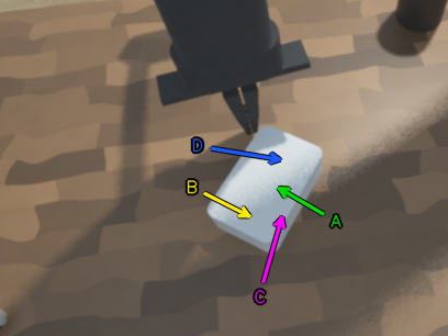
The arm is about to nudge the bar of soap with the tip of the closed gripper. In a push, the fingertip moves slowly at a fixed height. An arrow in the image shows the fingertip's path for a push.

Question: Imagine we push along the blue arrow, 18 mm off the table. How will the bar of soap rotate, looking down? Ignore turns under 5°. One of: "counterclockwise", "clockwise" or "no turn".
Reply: clockwise
